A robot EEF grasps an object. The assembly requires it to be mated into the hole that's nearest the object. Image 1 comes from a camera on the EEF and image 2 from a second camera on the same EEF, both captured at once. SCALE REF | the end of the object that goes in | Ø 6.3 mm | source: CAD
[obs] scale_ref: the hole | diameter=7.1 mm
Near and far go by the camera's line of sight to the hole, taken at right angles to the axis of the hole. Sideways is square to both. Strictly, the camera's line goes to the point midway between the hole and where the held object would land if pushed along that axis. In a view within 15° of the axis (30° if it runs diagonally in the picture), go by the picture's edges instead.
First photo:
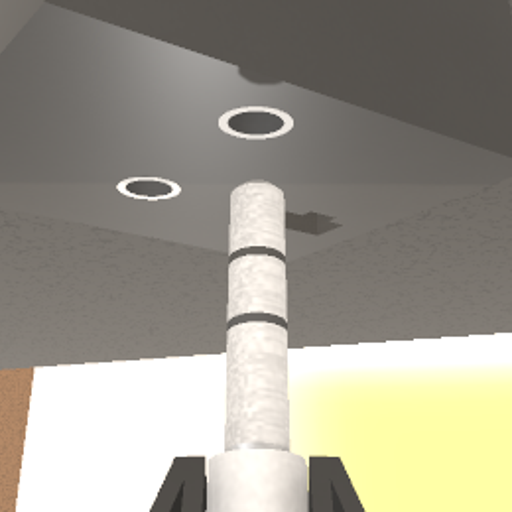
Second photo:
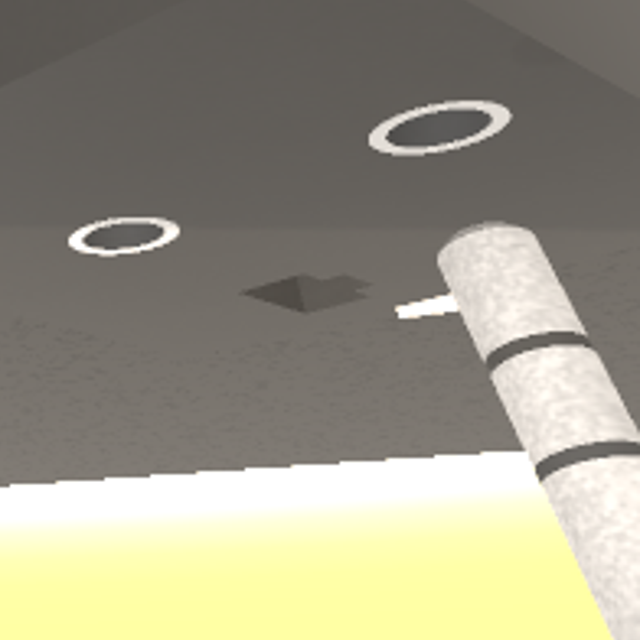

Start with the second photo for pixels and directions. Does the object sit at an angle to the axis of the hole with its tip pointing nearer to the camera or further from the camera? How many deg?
Further, 9°

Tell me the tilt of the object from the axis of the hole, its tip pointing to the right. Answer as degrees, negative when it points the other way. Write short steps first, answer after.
Tip at (480, 238)
20 mm back along its center line: (617, 515)
If it were straight, that would be at (579, 531)
The difference has a component of 41.3 px to the right
At about 18.72 px/mm, that's 41.3 / 18.72 = 2.2 mm
Its back end leans asin(2.2 / 20) = 6° that way, so its tip points to the left
Answer: -6
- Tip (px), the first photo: (257, 189)
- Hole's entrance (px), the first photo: (255, 123)
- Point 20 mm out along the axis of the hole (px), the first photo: (254, 284)
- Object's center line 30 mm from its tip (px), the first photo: (257, 462)
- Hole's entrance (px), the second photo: (438, 128)
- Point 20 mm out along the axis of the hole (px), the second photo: (528, 394)
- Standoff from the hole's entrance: 8.8 mm
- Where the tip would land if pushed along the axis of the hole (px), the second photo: (442, 127)
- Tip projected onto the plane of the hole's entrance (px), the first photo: (257, 122)
